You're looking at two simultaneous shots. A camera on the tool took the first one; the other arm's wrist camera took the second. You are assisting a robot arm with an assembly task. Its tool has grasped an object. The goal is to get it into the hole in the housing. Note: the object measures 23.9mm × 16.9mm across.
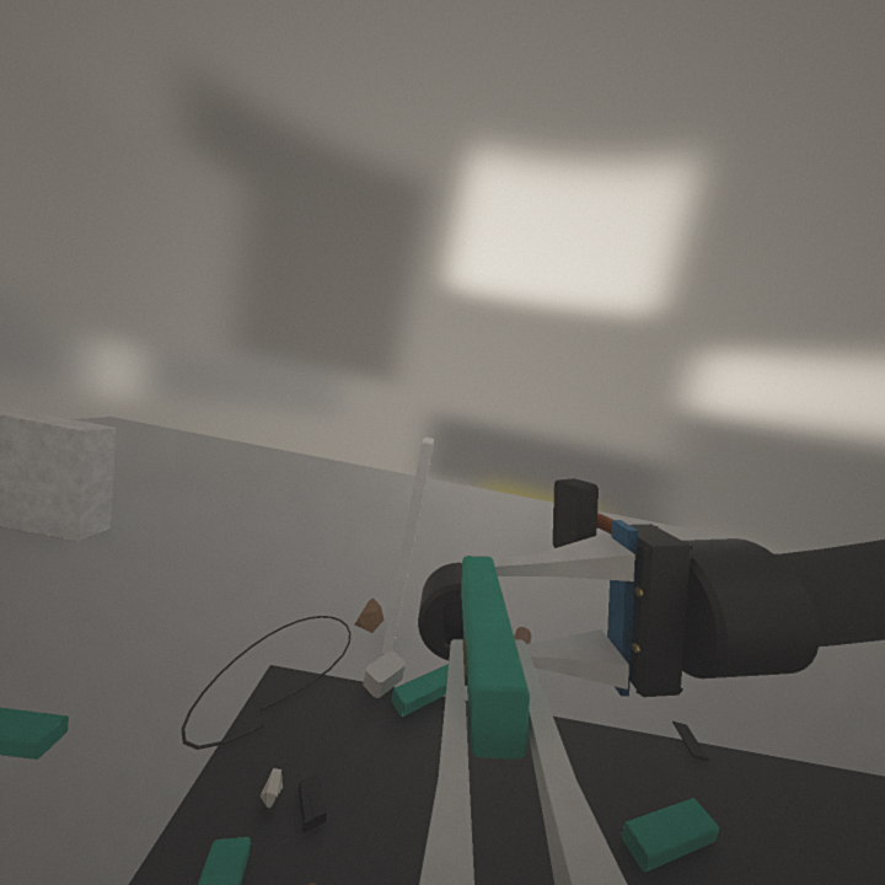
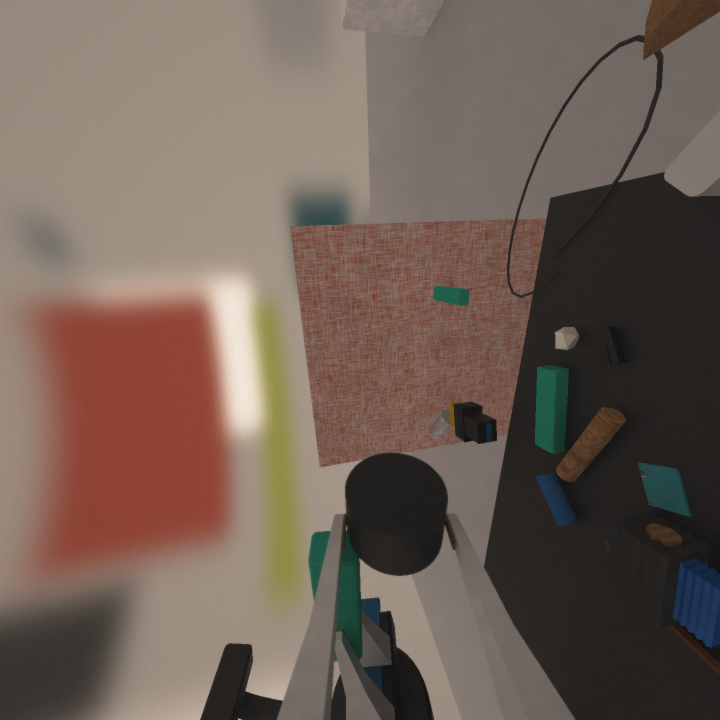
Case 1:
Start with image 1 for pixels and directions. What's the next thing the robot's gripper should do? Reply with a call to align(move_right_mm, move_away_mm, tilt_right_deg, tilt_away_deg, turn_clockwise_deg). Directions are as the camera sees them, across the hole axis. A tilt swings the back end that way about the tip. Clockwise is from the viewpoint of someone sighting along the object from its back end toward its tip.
align(-11.0, 28.9, 0, 0, -2)

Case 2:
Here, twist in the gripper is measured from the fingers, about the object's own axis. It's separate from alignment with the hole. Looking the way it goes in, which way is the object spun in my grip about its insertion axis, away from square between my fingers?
Clockwise

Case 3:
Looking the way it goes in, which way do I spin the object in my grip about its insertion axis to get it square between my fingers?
Counterclockwise
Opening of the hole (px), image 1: [462, 626]
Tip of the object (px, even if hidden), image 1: [477, 576]
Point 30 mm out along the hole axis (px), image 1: [464, 667]
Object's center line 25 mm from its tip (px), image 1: [481, 602]
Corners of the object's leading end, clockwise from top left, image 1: [463, 556], [491, 557], [490, 595], [462, 594]
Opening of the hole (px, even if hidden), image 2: [394, 529]
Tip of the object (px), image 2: [334, 546]
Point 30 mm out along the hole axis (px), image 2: [392, 566]
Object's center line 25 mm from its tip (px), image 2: [337, 578]
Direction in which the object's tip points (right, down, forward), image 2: [-0.02, -0.92, -0.38]
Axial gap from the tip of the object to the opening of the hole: 0.2 mm
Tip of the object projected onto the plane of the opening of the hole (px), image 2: [334, 545]
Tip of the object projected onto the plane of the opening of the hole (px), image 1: [477, 576]
